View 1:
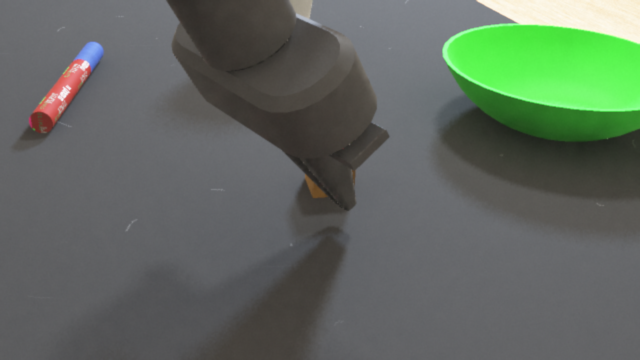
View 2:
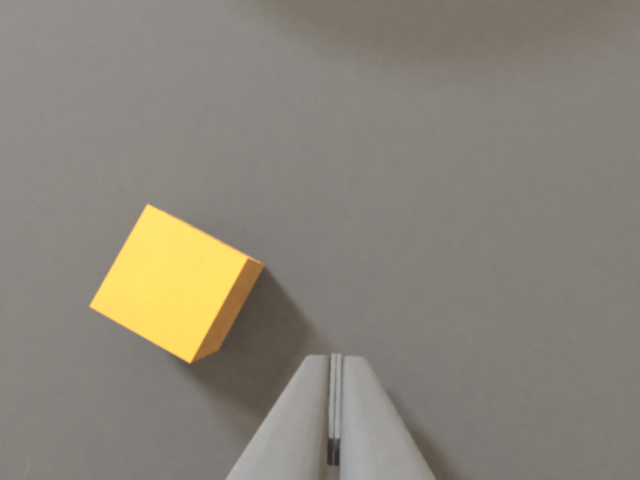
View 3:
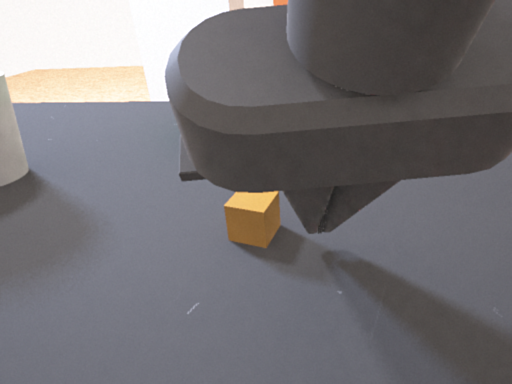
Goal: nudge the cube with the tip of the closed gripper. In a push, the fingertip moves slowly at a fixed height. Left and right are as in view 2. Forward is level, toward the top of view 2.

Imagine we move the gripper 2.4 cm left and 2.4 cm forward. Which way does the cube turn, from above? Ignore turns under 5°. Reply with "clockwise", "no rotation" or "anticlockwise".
anticlockwise

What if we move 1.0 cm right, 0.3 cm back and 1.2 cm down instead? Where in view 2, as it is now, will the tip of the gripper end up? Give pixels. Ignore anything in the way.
[375, 369]

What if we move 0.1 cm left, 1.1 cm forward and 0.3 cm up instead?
[332, 318]

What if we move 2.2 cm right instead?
[429, 366]
